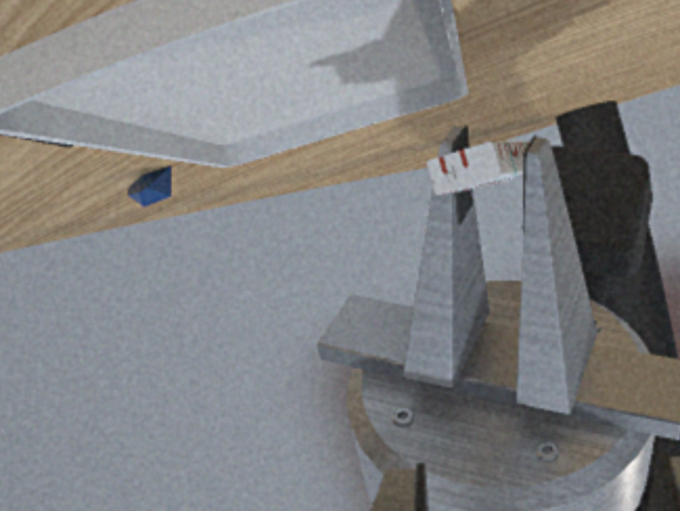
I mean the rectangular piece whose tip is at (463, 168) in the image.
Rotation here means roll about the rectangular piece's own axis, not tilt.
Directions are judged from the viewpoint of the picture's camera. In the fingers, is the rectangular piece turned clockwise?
No

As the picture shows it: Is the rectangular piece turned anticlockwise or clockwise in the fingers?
Anticlockwise

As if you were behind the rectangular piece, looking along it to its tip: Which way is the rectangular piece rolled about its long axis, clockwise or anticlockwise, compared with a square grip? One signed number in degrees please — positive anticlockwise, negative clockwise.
-24
